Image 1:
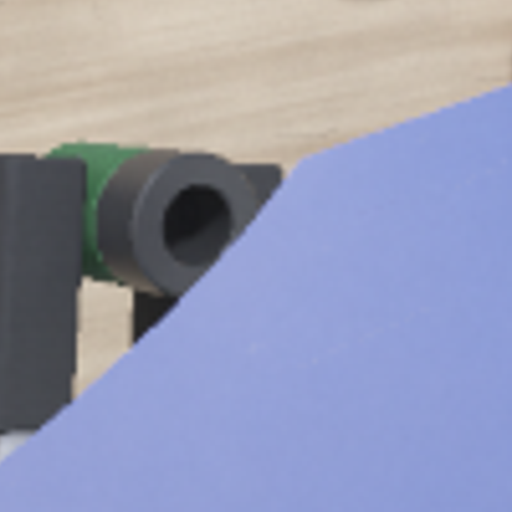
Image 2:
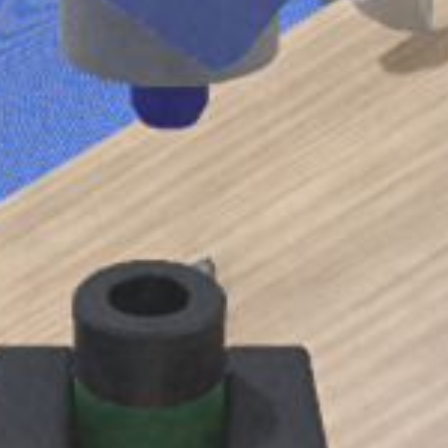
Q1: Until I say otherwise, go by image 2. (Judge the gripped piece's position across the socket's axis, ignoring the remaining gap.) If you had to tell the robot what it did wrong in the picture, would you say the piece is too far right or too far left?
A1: I'd say it's too far right.
